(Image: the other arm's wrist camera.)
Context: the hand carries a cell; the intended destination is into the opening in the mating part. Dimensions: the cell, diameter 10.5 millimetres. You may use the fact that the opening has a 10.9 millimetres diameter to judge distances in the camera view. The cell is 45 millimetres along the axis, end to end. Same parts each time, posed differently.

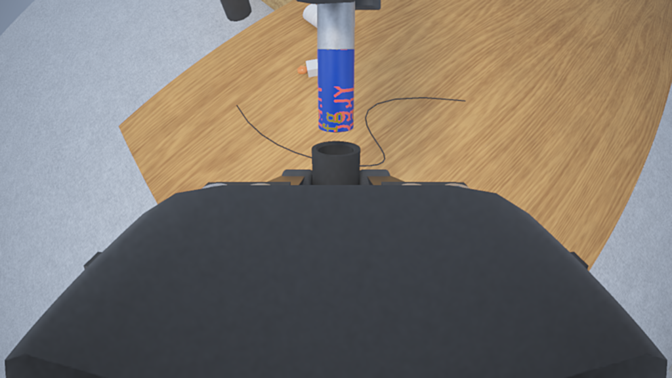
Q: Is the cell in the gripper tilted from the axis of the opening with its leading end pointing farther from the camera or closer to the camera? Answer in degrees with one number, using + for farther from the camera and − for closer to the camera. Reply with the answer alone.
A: 0

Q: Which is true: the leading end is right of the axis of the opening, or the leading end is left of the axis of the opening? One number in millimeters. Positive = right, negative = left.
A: 0.0
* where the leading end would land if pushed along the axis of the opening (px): x=335, y=148

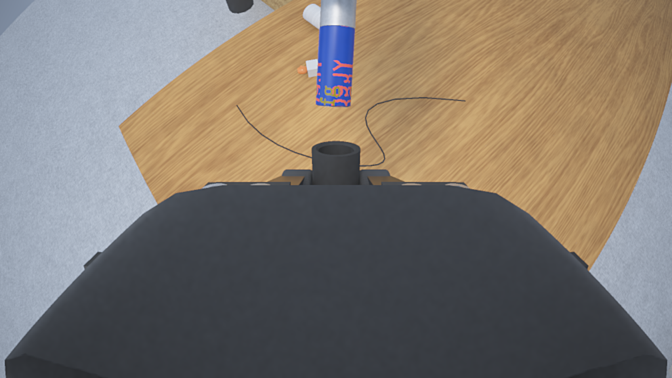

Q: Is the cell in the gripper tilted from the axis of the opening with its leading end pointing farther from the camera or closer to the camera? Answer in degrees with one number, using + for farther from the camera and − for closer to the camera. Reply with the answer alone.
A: -8

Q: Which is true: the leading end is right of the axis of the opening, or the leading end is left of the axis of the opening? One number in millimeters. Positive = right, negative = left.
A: -0.9
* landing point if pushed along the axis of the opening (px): x=333, y=146
